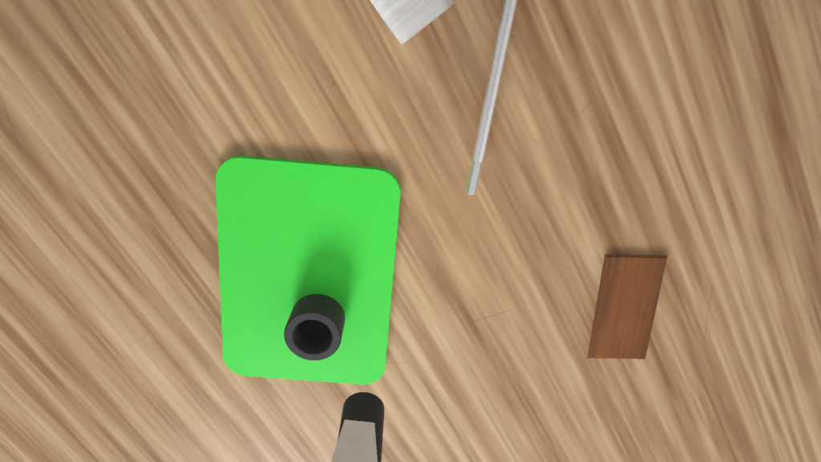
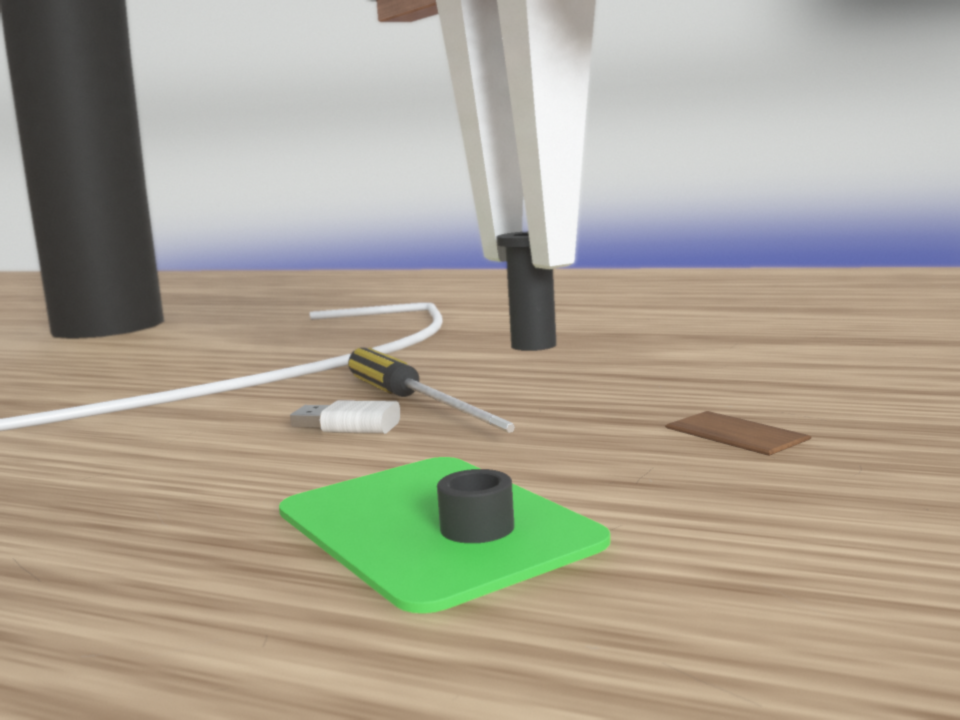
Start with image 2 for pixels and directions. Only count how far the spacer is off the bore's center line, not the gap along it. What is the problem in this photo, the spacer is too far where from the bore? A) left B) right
B

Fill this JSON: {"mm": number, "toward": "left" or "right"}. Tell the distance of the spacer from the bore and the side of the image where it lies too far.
{"mm": 15.9, "toward": "right"}

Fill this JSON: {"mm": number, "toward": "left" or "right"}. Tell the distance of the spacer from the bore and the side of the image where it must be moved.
{"mm": 15.9, "toward": "left"}

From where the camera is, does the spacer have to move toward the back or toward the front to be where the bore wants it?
front

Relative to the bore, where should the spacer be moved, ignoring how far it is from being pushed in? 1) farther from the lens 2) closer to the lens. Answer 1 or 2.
2
